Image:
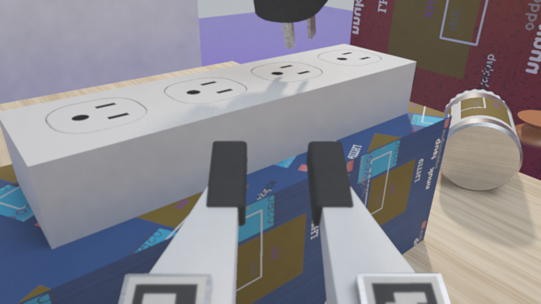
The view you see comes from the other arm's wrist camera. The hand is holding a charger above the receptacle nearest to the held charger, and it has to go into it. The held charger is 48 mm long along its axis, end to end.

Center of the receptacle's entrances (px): (286, 71)
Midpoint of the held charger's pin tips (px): (295, 40)
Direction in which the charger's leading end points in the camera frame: [0.12, 0.72, 0.68]
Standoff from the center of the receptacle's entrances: 13.9 mm
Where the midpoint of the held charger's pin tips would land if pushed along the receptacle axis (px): (294, 69)
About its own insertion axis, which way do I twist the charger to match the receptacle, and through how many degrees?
Clockwise, through 24 degrees.
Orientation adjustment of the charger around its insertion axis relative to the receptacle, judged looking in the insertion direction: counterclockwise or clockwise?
clockwise
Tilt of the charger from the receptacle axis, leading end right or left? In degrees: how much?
Right, 7°
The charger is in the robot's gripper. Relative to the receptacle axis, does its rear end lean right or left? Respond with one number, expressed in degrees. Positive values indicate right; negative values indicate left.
-7
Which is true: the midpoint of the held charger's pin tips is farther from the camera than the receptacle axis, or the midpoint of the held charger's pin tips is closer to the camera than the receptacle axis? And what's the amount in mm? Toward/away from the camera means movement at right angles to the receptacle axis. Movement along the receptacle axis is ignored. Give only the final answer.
Farther, 3.6 mm
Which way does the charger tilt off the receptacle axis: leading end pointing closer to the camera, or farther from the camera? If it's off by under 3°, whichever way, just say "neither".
Farther
